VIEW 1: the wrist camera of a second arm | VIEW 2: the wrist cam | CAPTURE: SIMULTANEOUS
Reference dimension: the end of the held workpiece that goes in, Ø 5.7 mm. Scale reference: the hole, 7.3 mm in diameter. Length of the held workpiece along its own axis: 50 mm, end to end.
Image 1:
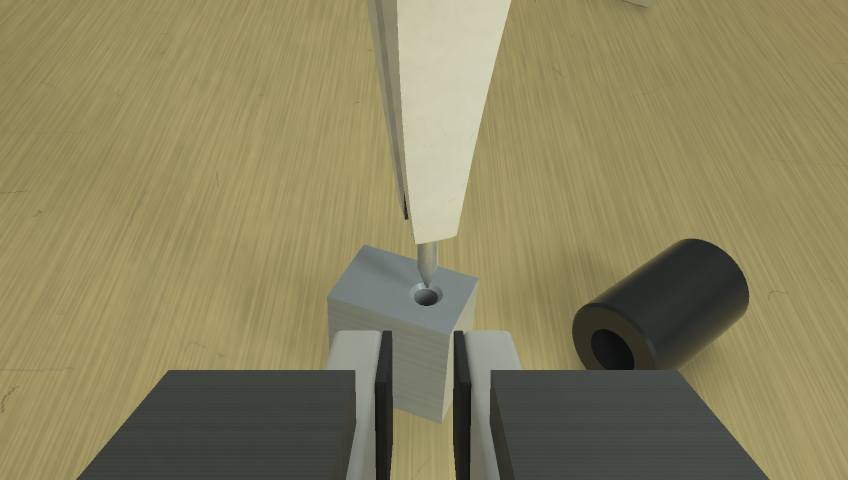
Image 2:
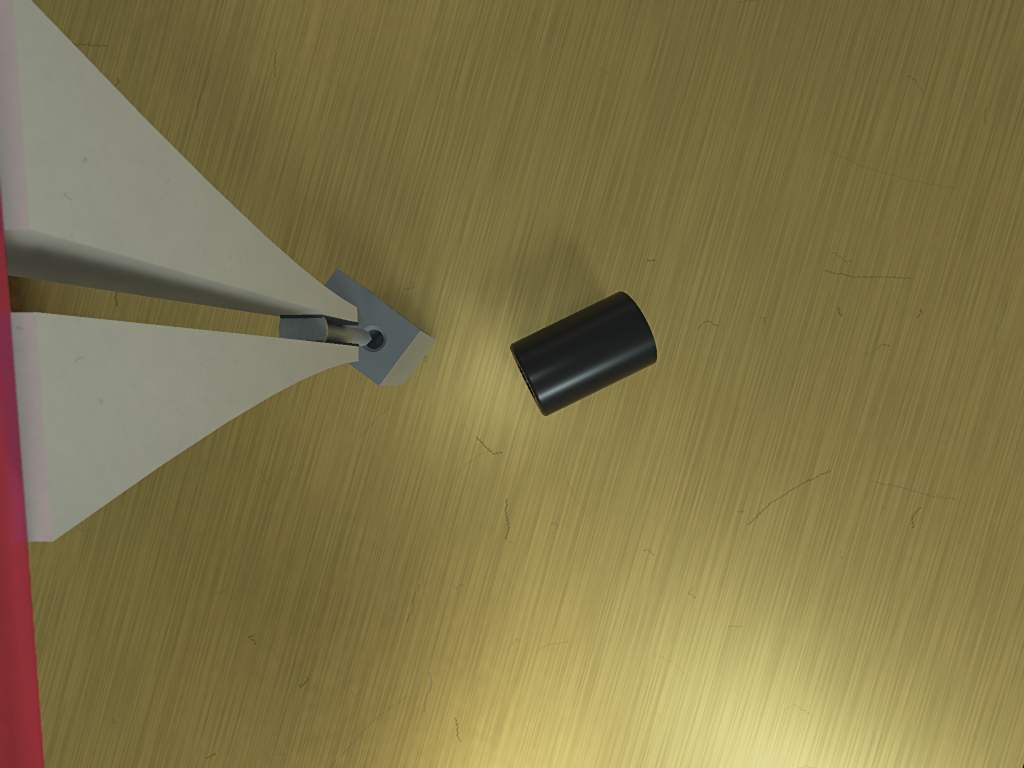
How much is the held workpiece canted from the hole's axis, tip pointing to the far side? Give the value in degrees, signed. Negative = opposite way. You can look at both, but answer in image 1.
3
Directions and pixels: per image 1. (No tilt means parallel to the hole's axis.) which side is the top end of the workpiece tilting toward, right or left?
left
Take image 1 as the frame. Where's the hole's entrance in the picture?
(426, 294)
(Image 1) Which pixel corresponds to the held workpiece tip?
(427, 287)
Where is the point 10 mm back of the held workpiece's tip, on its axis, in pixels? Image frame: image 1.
(427, 263)
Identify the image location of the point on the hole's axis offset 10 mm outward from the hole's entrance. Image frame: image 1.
(427, 269)
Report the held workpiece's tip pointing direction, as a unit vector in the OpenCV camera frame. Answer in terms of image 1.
[0.00, 0.73, 0.68]
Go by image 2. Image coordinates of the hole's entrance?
(372, 338)
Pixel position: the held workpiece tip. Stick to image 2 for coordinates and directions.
(370, 338)
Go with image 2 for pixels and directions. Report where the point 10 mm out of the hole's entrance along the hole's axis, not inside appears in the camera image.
(364, 336)
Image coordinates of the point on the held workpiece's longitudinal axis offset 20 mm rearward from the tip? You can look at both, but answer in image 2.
(348, 335)
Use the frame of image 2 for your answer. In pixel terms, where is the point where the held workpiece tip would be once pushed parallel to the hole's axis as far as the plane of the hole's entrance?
(373, 339)
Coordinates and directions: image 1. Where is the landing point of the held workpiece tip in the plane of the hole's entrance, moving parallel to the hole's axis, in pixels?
(426, 294)
